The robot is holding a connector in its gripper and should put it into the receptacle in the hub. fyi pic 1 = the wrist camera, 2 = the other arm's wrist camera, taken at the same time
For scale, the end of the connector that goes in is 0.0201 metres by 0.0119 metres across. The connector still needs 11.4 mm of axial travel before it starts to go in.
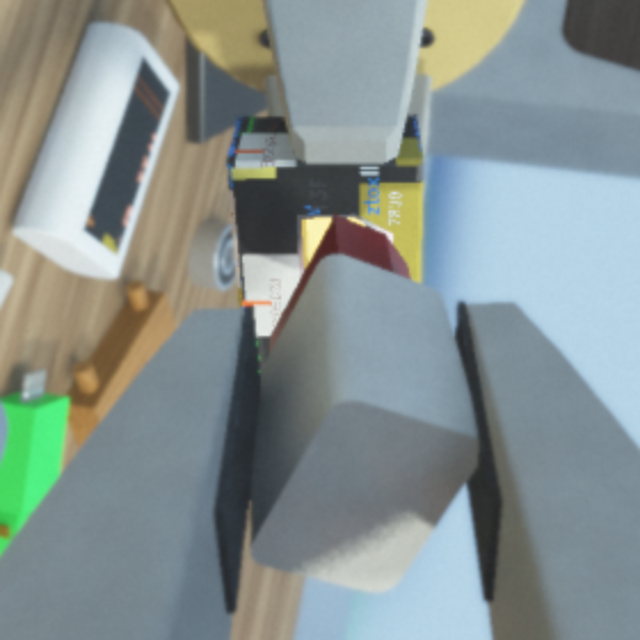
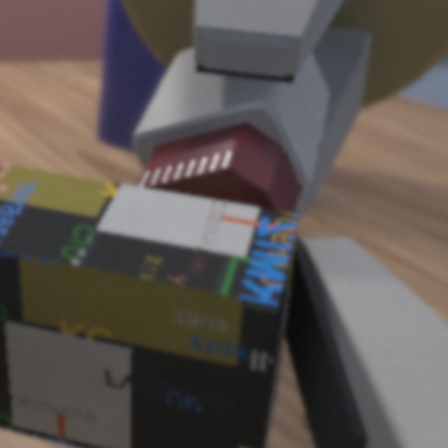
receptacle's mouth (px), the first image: [346, 279]
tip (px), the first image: [342, 290]
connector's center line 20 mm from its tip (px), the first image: [353, 390]
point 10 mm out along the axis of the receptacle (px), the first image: [346, 320]
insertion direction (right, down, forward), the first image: [-0.06, -0.45, 0.89]
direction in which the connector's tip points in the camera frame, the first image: [-0.13, -0.45, 0.89]
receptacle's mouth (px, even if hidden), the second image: [133, 258]
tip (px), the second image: [199, 216]
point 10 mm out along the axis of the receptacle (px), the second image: [154, 212]
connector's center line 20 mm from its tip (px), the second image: [230, 132]
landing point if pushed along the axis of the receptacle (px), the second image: [178, 269]
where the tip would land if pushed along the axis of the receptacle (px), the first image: [343, 245]
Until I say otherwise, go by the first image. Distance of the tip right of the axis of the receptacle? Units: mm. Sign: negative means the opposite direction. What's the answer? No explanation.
-0.5
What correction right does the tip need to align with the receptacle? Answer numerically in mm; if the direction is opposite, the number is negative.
0.5
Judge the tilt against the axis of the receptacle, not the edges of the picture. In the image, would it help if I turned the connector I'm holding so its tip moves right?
Yes
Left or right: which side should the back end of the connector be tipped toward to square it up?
Left
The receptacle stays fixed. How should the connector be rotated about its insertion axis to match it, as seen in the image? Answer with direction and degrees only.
counterclockwise 26 degrees
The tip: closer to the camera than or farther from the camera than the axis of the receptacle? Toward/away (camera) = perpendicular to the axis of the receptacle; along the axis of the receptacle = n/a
closer
